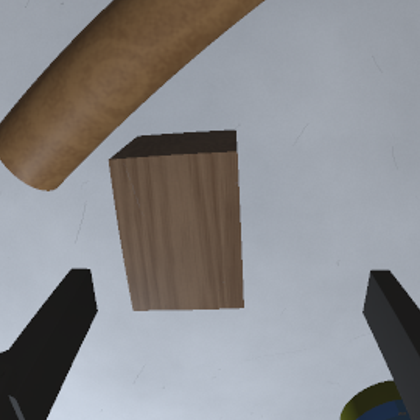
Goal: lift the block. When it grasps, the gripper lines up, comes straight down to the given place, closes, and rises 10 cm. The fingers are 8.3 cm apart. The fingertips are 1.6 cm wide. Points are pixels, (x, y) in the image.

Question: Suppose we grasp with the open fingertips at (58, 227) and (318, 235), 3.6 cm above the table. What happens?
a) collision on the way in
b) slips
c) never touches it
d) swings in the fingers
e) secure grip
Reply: e
